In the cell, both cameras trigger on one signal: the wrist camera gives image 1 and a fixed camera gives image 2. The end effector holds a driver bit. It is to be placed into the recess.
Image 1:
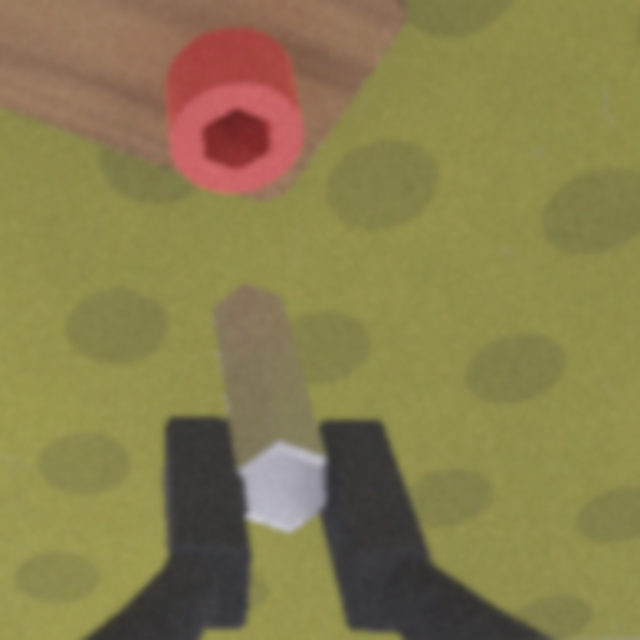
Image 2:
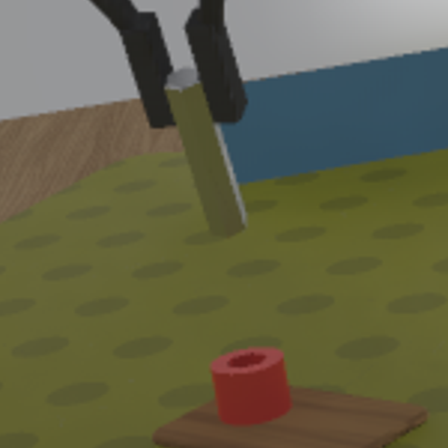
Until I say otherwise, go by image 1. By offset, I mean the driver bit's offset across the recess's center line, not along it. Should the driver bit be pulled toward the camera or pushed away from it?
pulled

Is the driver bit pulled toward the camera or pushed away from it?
pushed

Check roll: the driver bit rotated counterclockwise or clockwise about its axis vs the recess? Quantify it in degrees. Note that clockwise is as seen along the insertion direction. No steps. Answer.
Counterclockwise, 5°

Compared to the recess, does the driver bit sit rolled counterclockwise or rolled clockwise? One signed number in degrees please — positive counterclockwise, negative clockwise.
5

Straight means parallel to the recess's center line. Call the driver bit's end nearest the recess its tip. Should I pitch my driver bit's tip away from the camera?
No.

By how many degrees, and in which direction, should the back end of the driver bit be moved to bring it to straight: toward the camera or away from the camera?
21°, away from the camera

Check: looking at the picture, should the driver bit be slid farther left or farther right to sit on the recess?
Farther right

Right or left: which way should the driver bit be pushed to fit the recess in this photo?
It should be pushed to the right.

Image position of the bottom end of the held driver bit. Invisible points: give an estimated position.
(249, 319)

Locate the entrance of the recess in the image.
(236, 139)

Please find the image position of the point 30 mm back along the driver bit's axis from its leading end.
(274, 440)

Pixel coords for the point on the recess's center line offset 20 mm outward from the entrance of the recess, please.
(250, 248)

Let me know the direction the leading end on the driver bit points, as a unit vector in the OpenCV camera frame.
[0.02, -0.47, 0.88]

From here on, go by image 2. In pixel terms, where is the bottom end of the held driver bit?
(229, 227)

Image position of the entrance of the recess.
(246, 360)

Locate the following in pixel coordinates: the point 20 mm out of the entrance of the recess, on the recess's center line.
(231, 272)

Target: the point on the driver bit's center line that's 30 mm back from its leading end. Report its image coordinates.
(194, 114)

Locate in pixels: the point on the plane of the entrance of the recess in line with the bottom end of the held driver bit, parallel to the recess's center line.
(252, 357)

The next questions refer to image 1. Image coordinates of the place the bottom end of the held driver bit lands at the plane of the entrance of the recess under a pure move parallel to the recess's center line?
(228, 152)

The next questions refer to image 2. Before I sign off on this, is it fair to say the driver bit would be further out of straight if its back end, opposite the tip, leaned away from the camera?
No

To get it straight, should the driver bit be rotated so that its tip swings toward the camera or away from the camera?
Toward the camera

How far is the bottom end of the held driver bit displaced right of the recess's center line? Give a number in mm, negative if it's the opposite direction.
1.4

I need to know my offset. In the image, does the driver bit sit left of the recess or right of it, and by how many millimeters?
Right of it, 1.4 mm
